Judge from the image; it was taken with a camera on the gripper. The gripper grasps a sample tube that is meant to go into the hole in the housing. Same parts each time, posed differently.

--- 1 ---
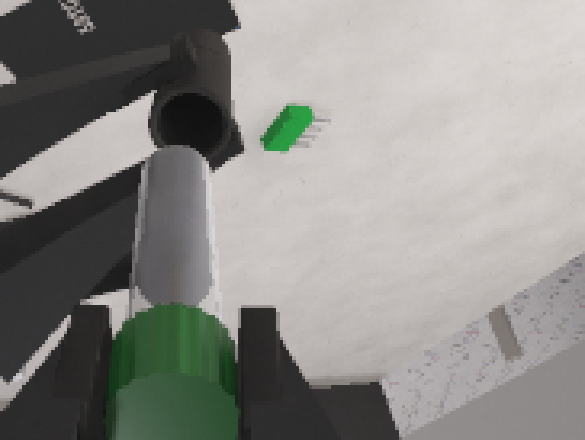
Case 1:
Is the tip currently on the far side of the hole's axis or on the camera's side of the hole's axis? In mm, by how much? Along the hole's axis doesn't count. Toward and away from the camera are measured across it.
0 mm
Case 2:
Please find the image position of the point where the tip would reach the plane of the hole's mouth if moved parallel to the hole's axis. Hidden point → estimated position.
(182, 125)

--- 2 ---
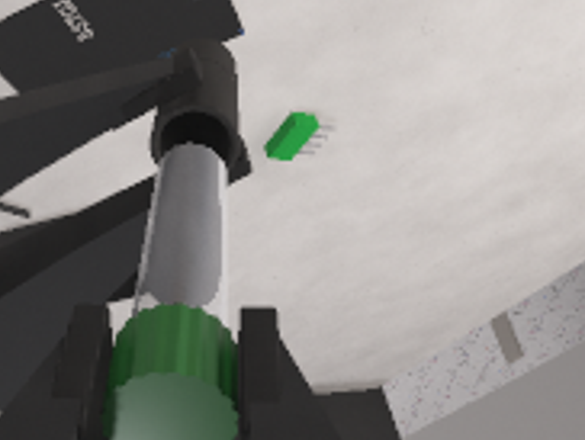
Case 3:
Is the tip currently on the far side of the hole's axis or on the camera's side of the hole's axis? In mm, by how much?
0 mm
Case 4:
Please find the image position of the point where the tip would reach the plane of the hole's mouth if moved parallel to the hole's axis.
(194, 146)

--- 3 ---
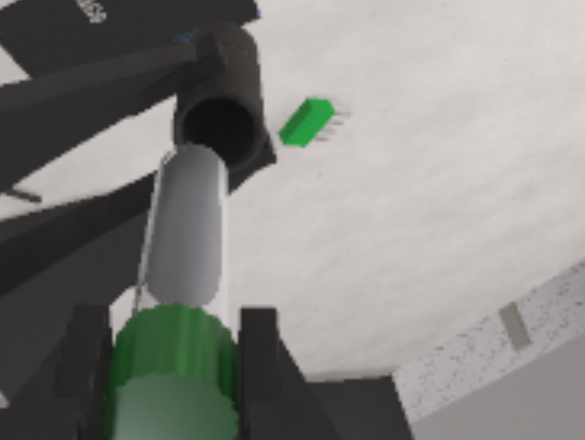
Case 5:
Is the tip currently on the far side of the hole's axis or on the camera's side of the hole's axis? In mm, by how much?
far side, 5 mm
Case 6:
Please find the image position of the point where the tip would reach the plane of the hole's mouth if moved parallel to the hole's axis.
(194, 153)

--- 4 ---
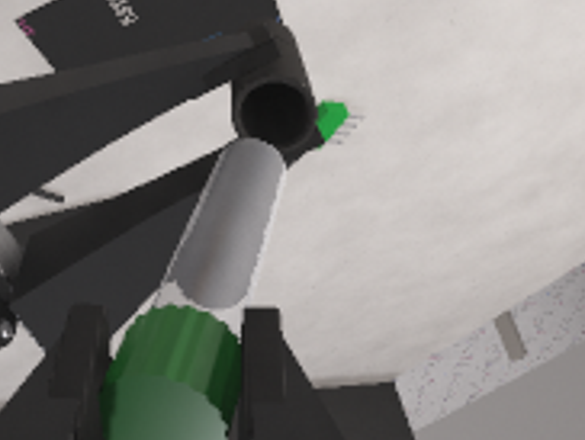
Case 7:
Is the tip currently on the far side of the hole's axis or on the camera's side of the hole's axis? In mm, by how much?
far side, 1 mm
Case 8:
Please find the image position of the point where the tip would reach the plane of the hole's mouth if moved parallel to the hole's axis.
(249, 123)

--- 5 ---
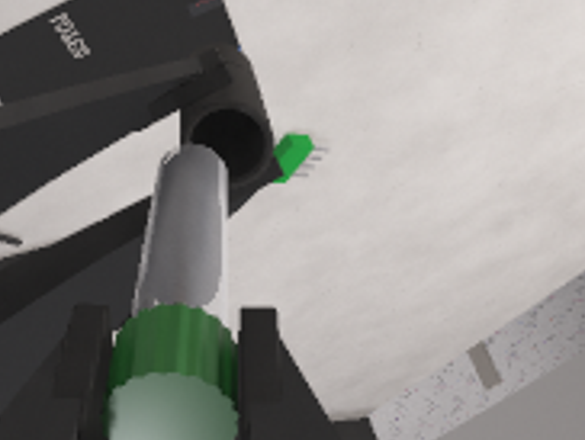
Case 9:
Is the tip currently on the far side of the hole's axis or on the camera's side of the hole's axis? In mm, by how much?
far side, 3 mm
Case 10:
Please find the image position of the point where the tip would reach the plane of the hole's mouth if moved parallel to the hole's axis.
(192, 162)

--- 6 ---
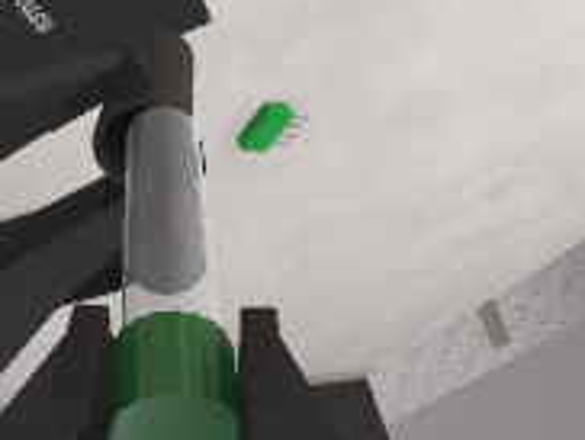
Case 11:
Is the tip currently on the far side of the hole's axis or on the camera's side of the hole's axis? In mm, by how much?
camera's side, 4 mm
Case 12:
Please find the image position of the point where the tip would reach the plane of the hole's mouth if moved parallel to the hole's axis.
(163, 132)

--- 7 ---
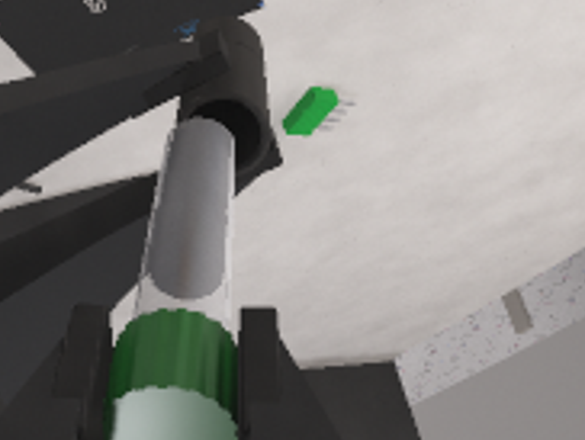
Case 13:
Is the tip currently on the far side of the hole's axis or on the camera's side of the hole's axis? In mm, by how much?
0 mm
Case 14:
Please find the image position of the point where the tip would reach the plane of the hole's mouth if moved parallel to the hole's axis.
(201, 136)

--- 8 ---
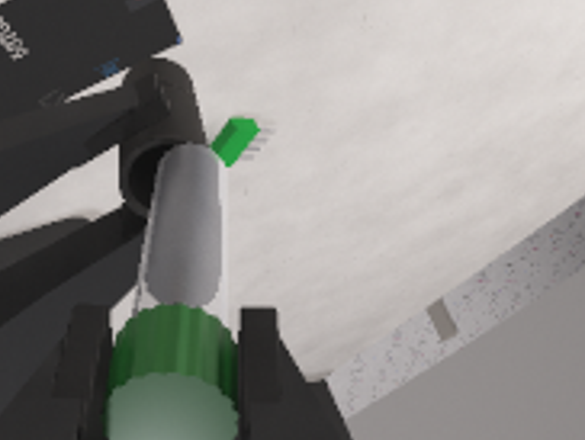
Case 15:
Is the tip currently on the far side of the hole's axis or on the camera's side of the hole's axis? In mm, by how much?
camera's side, 1 mm
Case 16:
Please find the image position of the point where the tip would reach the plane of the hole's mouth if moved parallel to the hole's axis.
(191, 171)
